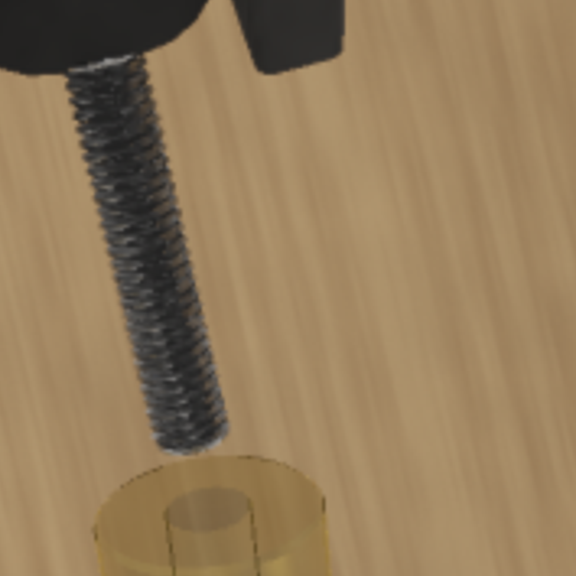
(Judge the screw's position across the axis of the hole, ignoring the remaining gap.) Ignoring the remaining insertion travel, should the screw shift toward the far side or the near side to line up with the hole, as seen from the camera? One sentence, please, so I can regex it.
It should shift toward the near side.
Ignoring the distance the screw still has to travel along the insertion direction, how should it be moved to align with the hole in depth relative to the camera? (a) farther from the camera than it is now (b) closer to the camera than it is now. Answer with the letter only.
b
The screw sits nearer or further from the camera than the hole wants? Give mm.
Further, 2 mm.
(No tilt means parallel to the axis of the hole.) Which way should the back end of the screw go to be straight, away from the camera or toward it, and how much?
Toward the camera, 3 degrees.
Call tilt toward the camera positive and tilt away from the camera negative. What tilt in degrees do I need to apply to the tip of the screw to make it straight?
-3°
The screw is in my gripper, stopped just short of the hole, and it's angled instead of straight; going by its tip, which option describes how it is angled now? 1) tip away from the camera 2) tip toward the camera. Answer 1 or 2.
2
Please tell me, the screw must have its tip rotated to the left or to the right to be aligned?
To the left.
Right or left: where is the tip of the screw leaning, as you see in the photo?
right
